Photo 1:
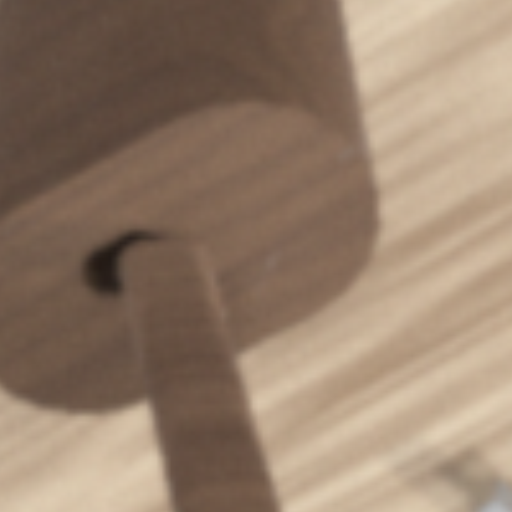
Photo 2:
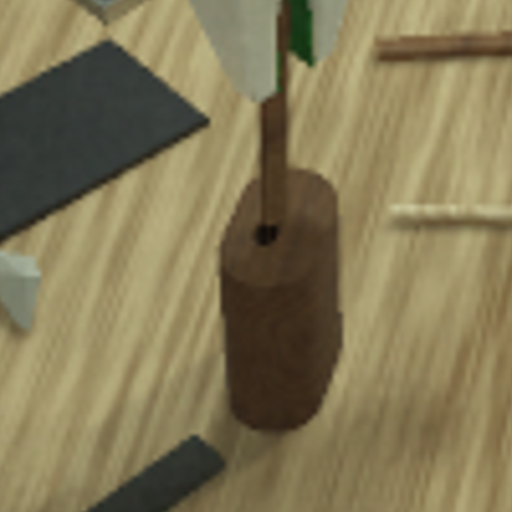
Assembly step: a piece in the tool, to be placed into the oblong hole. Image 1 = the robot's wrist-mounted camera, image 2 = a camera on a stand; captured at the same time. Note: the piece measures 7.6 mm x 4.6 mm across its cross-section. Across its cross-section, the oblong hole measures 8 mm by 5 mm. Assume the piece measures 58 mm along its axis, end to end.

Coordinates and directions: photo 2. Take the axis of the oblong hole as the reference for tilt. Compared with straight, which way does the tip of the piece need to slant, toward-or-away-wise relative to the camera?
Away from the camera
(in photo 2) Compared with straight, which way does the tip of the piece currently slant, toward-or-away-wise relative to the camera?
Toward the camera
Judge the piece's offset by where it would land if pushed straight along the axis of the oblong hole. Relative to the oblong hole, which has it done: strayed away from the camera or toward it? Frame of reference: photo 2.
away
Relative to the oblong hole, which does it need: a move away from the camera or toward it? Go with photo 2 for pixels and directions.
toward
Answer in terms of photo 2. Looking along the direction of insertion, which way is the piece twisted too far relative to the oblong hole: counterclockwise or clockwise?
clockwise
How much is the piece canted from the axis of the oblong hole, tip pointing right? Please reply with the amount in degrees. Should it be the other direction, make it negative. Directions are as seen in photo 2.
-2.4
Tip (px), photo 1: (163, 263)
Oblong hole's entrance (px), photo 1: (123, 265)
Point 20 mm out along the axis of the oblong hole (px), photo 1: (122, 405)
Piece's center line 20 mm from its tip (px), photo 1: (195, 388)
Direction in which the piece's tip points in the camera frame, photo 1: [-0.16, -0.48, 0.86]
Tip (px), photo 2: (274, 217)
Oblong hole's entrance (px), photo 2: (266, 232)
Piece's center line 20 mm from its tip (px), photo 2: (274, 146)
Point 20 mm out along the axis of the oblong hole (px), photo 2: (263, 169)
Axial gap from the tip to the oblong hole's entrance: 1.7 mm
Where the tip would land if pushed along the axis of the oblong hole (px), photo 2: (274, 222)
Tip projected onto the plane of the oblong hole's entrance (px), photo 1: (163, 252)
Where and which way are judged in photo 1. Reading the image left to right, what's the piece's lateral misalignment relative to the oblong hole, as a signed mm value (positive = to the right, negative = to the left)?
+3.5 mm
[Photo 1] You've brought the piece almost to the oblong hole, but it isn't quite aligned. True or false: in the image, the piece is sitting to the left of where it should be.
False
